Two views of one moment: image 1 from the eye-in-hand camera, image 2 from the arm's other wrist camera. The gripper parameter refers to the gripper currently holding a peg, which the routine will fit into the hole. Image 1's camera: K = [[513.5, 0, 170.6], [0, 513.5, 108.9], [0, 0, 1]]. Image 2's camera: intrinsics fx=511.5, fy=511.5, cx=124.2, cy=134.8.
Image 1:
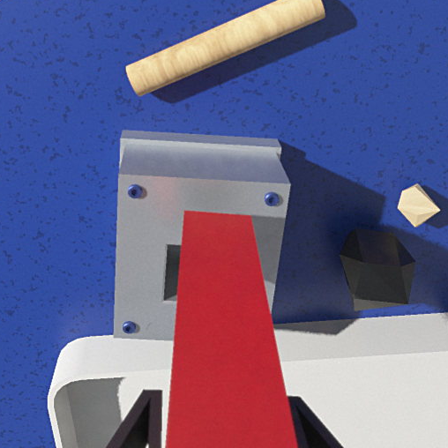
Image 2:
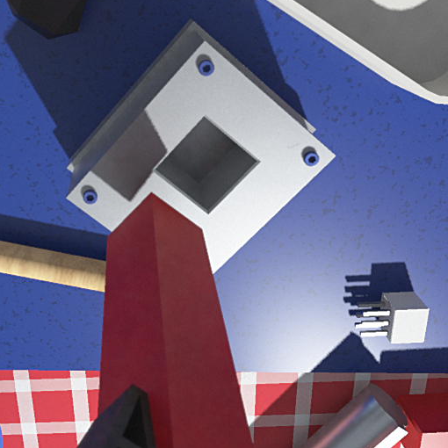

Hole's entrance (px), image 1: (198, 276)
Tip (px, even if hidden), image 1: (214, 240)
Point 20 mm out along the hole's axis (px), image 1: (201, 317)
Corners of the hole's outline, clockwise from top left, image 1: (167, 245), (234, 249), (228, 305), (163, 301)
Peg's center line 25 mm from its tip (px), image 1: (216, 289)
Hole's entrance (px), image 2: (206, 165)
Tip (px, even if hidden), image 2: (154, 230)
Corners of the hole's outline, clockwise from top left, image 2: (204, 116), (258, 161), (208, 212), (154, 170)
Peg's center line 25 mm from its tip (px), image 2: (159, 287)
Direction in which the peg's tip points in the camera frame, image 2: [0.00, -0.41, 0.91]
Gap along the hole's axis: 13 mm
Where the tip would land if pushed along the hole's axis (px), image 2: (152, 210)
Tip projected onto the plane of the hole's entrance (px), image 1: (211, 219)
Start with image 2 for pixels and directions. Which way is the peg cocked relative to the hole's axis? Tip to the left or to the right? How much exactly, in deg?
1° right
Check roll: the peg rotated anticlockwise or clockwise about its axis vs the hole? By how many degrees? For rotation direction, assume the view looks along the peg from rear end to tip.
0°
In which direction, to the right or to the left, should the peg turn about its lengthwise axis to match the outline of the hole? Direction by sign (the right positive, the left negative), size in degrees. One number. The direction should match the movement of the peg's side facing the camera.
0
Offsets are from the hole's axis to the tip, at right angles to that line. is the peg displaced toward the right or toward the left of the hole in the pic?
toward the left
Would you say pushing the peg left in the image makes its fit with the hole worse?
Yes
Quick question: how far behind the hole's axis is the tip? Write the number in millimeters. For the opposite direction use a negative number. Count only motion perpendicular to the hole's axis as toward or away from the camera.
11
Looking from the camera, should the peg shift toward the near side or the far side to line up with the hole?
Near side
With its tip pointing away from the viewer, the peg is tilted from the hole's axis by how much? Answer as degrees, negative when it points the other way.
-5
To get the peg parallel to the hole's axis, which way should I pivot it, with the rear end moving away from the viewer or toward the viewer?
Toward
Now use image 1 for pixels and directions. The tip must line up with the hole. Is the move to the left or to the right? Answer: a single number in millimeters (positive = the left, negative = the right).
6
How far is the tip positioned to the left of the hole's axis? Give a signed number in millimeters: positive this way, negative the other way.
-6
